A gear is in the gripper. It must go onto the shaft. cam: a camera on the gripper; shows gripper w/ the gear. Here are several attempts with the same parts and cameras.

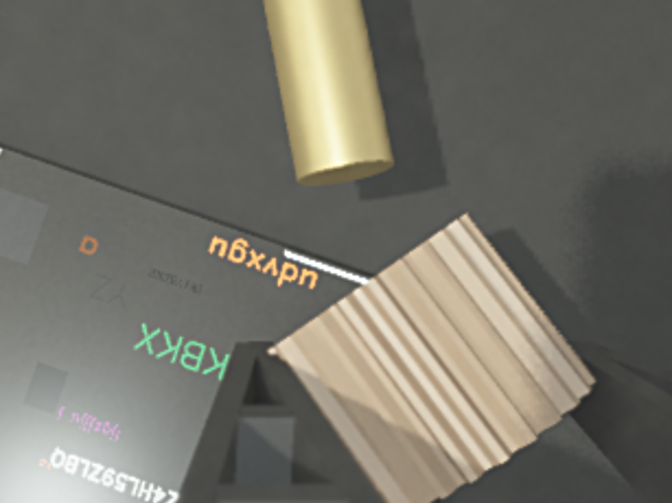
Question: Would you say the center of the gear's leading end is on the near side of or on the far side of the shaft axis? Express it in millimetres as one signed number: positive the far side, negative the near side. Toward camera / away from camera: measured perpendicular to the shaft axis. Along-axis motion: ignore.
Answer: 1.4
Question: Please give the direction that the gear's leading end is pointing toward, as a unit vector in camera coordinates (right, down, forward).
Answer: [-0.56, -0.81, 0.19]

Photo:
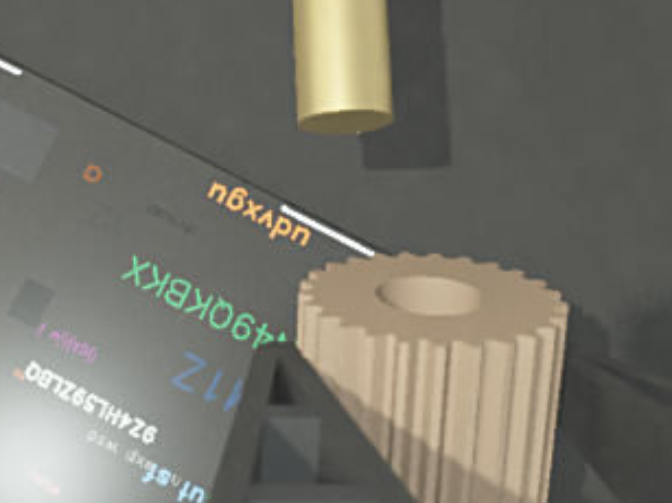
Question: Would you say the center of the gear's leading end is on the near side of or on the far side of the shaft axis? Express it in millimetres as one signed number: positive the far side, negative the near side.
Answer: -2.7
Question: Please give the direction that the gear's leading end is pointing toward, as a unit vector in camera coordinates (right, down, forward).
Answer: [-0.03, -0.95, -0.31]

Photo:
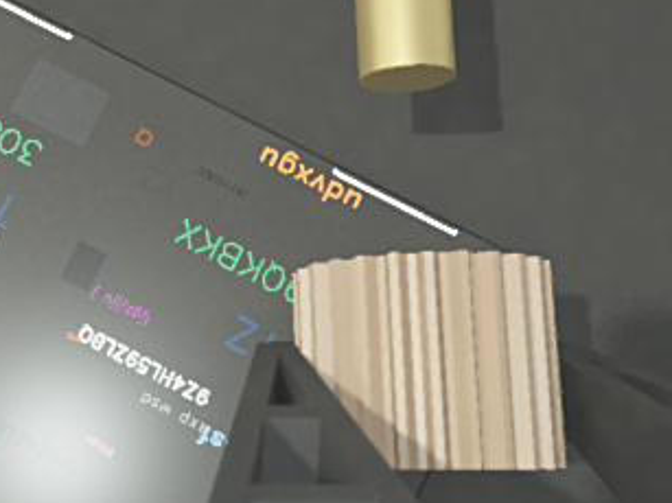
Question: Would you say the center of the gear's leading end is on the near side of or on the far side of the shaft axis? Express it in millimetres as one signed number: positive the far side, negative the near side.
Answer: 0.0
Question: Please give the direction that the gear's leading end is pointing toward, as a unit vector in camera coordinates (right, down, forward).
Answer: [0.00, -0.98, 0.19]

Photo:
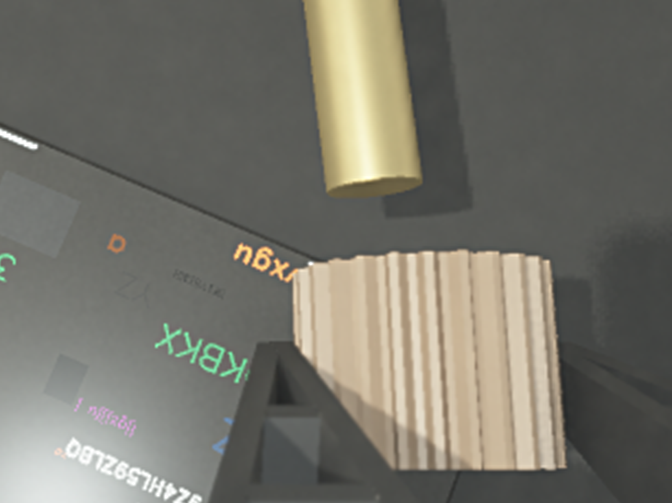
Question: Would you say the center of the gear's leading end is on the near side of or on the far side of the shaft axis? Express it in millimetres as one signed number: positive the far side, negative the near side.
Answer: -1.0
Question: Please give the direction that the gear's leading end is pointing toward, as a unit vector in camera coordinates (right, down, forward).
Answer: [0.00, -0.98, 0.19]

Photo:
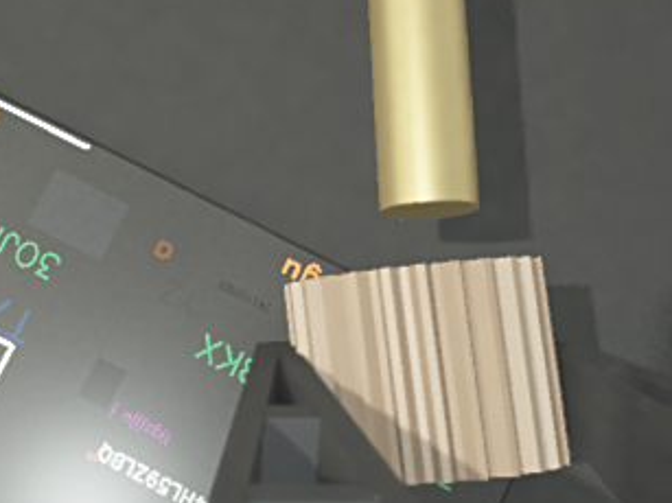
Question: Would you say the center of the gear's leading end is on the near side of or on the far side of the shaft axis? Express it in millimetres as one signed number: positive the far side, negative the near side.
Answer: -0.7
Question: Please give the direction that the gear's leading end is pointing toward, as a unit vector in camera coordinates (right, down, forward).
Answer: [-0.09, -0.99, 0.12]

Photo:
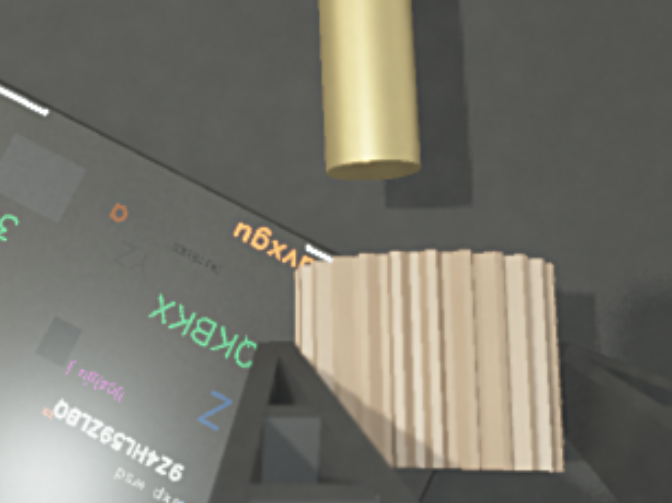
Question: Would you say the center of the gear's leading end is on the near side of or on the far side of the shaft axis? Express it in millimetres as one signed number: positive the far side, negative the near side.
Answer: -2.4
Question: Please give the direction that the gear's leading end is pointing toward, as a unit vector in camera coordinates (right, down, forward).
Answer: [0.03, -0.98, 0.19]

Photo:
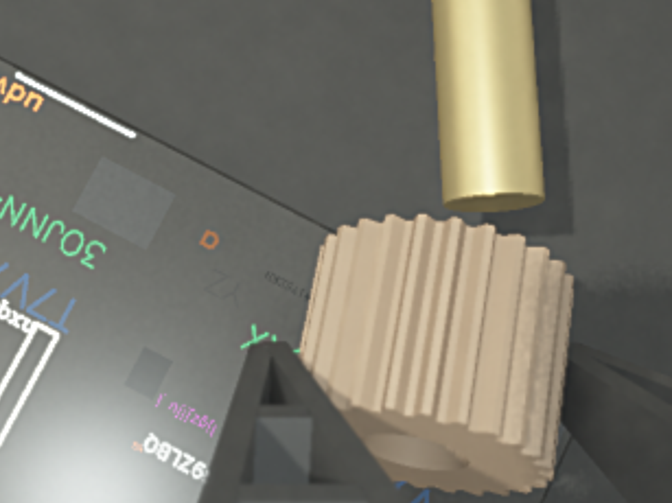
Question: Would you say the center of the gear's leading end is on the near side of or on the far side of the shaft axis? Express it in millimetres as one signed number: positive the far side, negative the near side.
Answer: 1.0
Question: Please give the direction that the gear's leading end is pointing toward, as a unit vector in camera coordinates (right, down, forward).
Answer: [0.27, -0.88, 0.38]
